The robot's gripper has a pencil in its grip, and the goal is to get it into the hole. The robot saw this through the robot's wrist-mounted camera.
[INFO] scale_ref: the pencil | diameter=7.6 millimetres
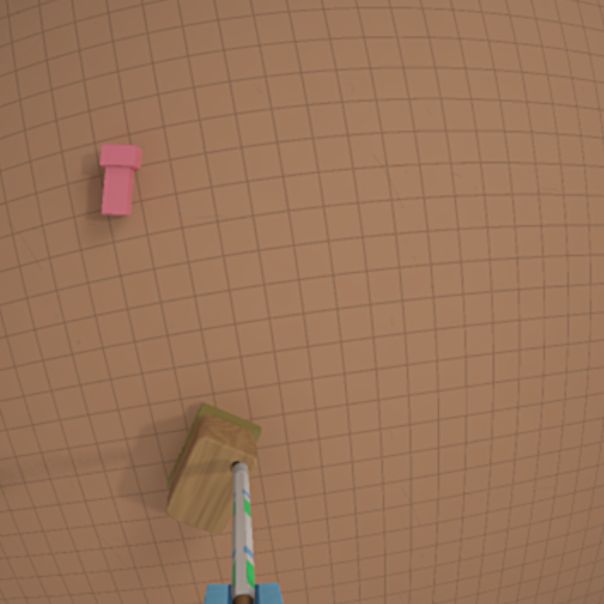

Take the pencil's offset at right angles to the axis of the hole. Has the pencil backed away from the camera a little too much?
No
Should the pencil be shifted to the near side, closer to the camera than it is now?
No
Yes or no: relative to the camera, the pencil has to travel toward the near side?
No
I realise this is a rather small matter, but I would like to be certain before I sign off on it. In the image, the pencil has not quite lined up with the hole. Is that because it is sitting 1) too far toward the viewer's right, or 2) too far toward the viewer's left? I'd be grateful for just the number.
1
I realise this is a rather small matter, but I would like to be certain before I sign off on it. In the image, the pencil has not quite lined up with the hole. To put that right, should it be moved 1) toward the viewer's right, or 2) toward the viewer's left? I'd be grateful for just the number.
2
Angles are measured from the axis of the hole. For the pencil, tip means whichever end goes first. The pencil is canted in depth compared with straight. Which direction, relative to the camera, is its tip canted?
Away from the camera
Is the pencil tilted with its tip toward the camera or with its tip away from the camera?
It's tilted 8° with its tip away from the camera.
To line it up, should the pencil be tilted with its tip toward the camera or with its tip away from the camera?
Tilt it 8° with its tip toward the camera.
